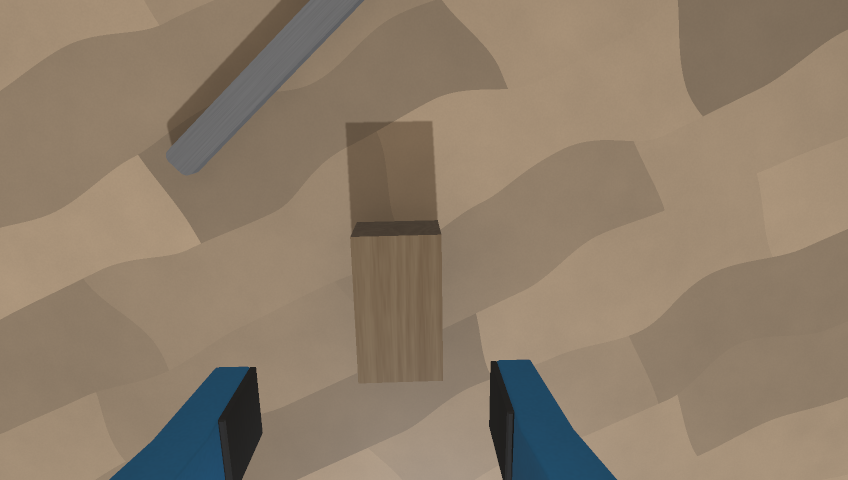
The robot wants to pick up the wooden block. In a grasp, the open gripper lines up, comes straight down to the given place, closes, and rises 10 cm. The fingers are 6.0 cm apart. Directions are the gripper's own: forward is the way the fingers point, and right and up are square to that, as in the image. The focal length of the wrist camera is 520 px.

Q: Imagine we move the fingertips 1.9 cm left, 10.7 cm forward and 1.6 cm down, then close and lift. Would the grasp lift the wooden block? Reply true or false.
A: false

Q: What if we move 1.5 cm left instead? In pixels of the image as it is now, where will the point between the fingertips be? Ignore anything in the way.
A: (318, 398)
